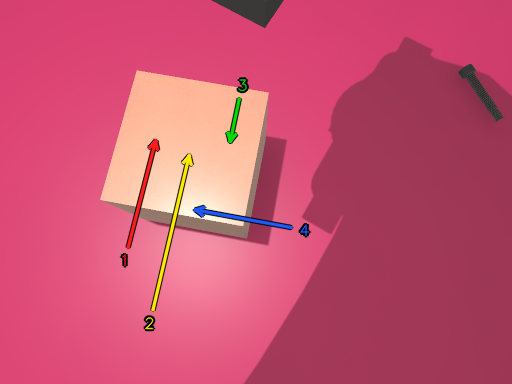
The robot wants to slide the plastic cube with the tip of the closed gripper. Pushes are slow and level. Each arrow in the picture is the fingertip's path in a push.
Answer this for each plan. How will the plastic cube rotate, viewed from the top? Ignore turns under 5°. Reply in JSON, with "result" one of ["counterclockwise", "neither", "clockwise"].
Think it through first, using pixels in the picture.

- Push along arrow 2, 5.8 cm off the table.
Center of mass: [198, 164]
Path: [152, 309] to [189, 155]
Looking along the push, its line passes 0.1 cm right of the center of mass.
That leaves almost no lever to turn it.
Answer: {"result": "neither"}
